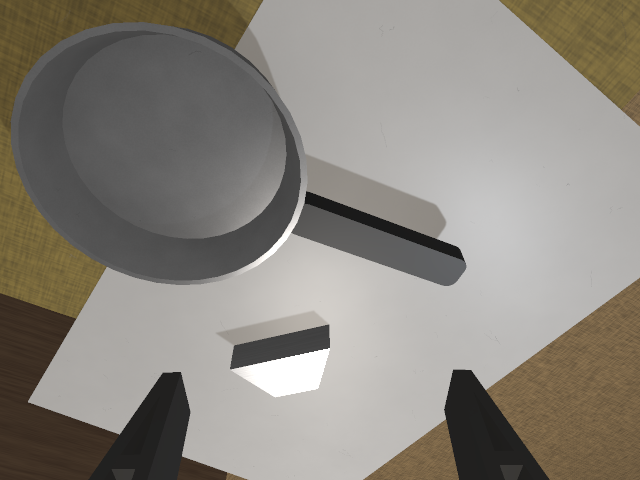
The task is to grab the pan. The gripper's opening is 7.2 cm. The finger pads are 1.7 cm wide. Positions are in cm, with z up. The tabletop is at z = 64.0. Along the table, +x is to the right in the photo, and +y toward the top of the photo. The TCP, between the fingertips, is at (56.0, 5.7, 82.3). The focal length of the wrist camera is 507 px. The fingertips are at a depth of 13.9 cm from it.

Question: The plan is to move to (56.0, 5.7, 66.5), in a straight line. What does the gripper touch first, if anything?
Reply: Nothing

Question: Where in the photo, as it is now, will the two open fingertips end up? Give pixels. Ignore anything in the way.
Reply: (247, 146) and (383, 145)

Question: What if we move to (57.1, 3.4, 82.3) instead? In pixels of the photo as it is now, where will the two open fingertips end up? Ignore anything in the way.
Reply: (235, 442) and (474, 440)

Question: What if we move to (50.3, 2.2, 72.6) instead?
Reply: (118, 272) and (271, 271)

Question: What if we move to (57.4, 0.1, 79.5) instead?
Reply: (261, 425) and (449, 423)

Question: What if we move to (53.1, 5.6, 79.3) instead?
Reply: (115, 319) and (338, 318)

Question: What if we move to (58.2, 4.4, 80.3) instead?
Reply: (273, 368) and (497, 366)

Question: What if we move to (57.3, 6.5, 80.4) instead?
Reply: (239, 323) and (482, 321)
